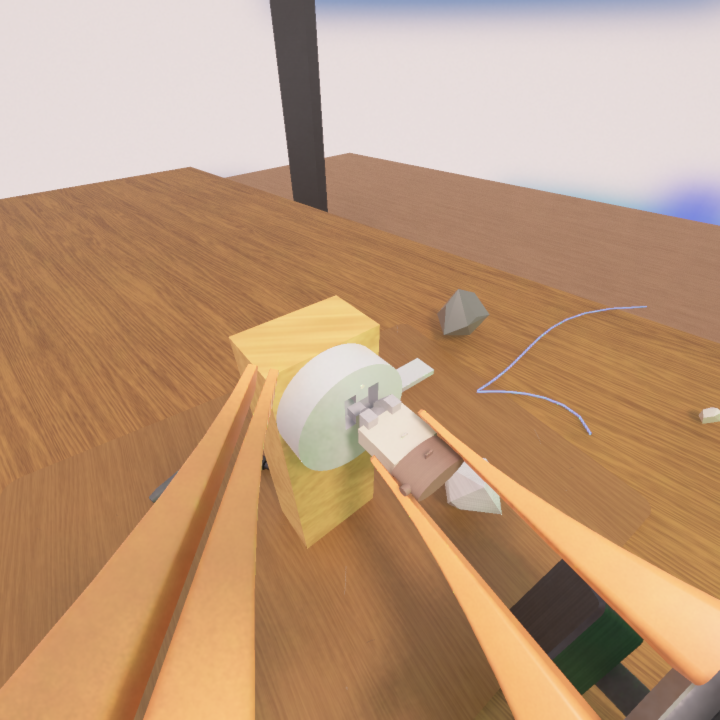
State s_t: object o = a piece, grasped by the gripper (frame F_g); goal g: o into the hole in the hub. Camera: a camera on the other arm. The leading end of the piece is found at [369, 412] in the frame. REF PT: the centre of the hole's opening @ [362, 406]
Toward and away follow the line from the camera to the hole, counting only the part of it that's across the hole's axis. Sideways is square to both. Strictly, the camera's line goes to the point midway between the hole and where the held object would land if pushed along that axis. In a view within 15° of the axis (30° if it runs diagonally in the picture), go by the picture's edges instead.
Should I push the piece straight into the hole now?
Yes. It's lined up and straight, so guide it straight in.
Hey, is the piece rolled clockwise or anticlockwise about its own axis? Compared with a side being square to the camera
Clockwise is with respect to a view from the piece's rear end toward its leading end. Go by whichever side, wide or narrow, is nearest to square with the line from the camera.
clockwise
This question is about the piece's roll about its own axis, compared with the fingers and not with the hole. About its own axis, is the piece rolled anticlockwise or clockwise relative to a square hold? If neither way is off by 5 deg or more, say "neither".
clockwise
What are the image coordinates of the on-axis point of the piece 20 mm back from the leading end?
[403, 443]
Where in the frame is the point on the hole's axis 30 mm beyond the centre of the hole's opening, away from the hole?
[412, 452]
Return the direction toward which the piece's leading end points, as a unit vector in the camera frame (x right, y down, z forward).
[-0.64, -0.51, 0.58]
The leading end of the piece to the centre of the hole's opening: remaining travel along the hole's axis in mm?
5 mm
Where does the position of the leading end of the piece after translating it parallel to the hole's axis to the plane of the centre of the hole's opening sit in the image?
[362, 405]
